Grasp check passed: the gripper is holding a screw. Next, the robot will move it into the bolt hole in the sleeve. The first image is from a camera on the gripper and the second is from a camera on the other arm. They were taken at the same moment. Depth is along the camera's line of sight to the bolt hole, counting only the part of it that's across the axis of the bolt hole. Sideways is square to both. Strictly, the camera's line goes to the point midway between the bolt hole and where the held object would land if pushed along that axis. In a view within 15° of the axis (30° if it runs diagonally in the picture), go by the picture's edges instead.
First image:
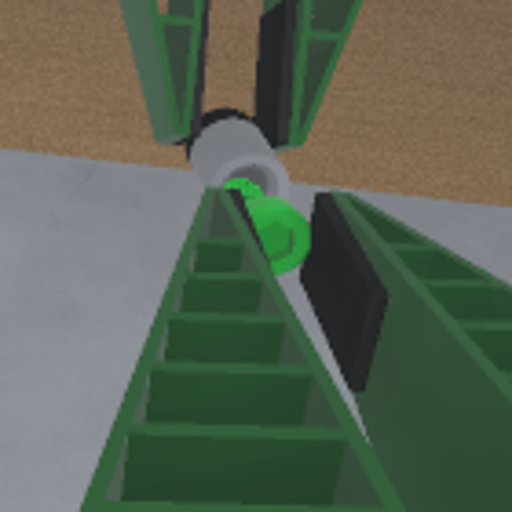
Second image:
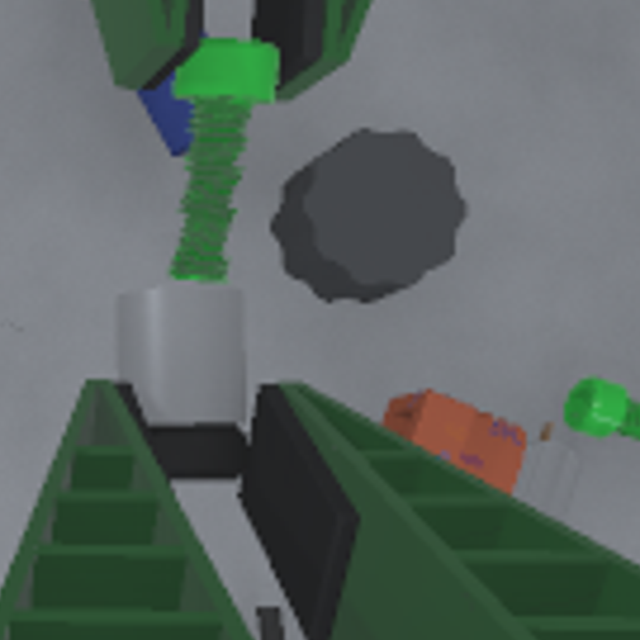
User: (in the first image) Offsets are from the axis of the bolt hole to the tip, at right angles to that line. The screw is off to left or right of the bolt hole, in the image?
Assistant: Left
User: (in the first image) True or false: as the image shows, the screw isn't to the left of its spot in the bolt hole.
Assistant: False
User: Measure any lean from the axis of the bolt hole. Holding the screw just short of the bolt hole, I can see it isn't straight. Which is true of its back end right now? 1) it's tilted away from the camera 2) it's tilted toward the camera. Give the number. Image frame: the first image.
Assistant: 2
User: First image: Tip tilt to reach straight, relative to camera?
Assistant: 14° toward the camera.
